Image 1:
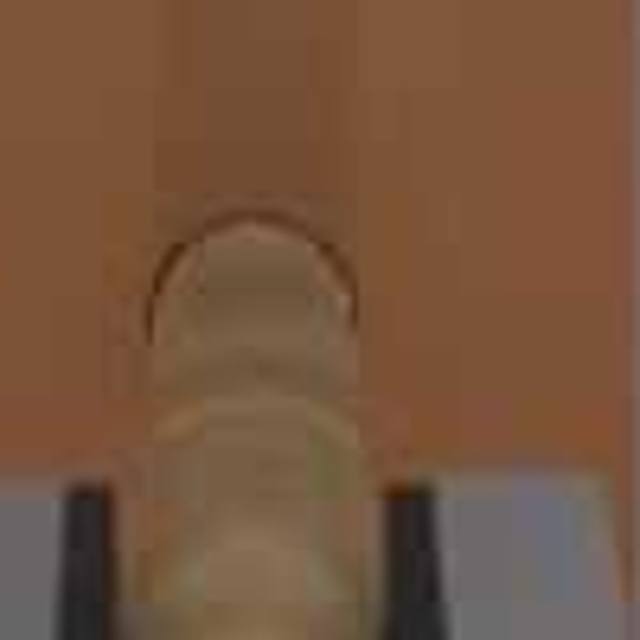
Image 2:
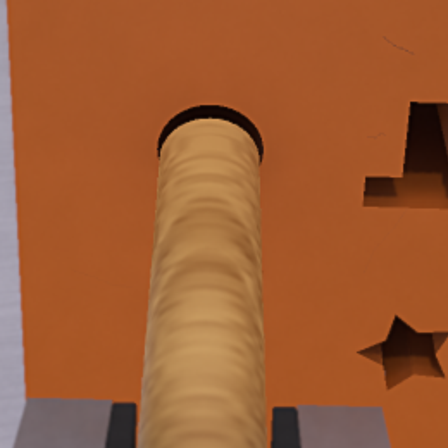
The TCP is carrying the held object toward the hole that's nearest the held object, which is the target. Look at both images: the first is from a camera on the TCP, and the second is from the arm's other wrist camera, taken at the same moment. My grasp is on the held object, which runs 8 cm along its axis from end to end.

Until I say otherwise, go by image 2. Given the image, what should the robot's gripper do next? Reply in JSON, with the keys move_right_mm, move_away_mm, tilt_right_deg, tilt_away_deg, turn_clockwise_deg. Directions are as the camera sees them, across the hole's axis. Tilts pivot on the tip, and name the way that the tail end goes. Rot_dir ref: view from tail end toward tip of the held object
{"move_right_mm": 0.0, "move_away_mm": -0.3, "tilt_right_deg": 0, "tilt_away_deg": 0, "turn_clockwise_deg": 0}
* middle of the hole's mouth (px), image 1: (252, 317)
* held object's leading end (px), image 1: (253, 319)
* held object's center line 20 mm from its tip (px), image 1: (253, 486)
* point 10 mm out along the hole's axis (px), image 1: (253, 395)
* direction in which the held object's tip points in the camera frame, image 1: [0.02, -0.05, 1.00]
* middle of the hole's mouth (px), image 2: (210, 150)
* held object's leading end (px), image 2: (209, 160)
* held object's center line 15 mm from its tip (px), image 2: (206, 275)
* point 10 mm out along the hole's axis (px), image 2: (208, 221)
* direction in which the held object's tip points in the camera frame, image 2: [0.00, -0.50, 0.87]
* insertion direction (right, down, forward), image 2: [0.00, -0.50, 0.87]
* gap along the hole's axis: 1 mm
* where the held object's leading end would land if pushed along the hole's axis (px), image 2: (209, 153)
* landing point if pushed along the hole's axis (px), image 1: (253, 310)
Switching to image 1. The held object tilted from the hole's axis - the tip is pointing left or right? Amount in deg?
0°
